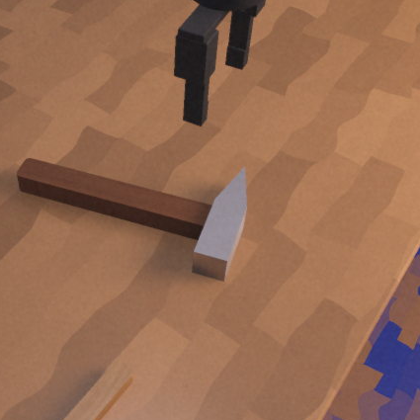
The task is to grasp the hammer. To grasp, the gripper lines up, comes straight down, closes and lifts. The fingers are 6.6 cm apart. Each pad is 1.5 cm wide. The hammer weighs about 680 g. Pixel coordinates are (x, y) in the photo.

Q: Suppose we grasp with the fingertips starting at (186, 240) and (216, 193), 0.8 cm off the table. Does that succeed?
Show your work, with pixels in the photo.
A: Way in: clear.
The fingers overlap it by 1.4 cm from their tips.
Width at the pads: 2.6 cm
Once gripped, the pads press on it head-on.
Weight: about 680 g
Center of mass: (212, 225), 1.5 cm horizontally from the middle of where it's gripped
The pads can hold that.
Answer: Yes
